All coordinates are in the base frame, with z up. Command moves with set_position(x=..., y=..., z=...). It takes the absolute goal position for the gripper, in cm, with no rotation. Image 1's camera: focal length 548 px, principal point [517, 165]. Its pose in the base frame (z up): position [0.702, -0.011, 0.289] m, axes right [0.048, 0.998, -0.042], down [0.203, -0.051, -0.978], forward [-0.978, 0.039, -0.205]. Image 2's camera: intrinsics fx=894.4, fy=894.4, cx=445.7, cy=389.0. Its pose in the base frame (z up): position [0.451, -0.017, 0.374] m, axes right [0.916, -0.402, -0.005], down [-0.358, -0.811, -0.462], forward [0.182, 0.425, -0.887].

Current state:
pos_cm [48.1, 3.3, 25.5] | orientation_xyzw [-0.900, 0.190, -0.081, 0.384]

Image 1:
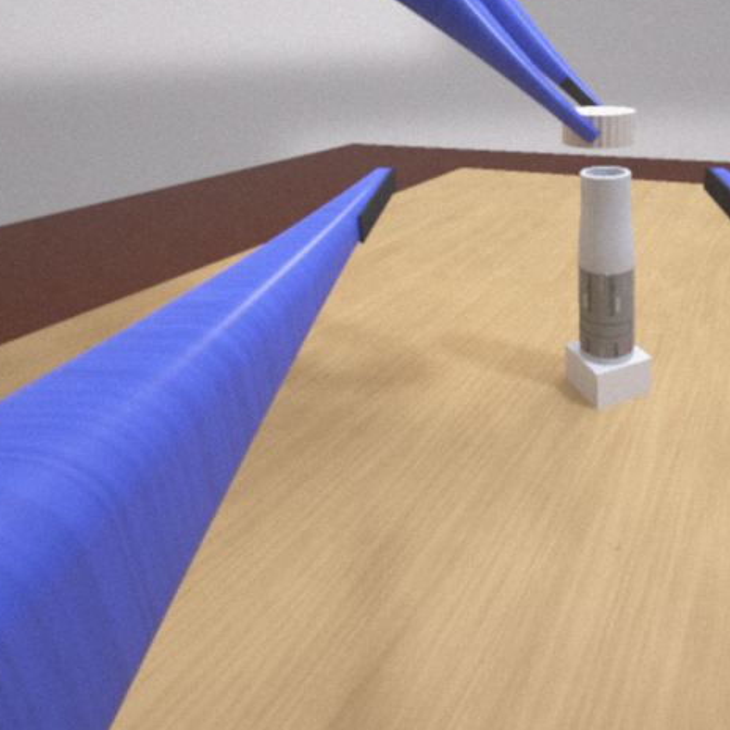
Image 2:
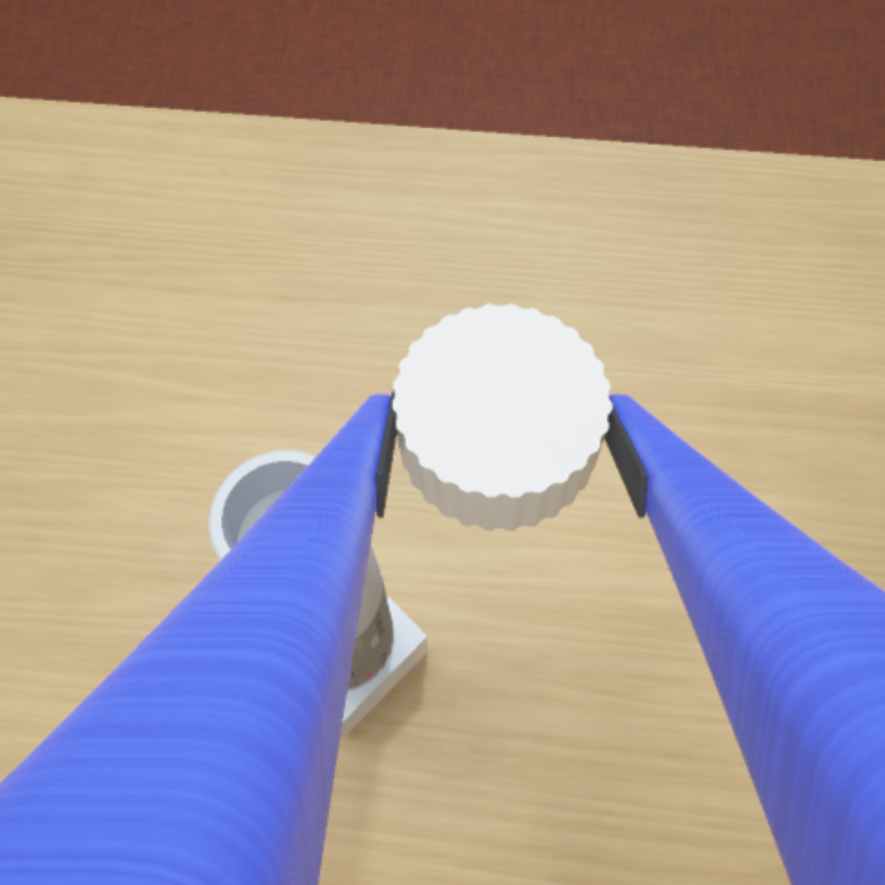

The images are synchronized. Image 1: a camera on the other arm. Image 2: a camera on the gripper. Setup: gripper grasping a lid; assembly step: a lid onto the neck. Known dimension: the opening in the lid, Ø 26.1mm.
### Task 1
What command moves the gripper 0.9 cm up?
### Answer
set_position(x=48.1, y=3.3, z=26.4)
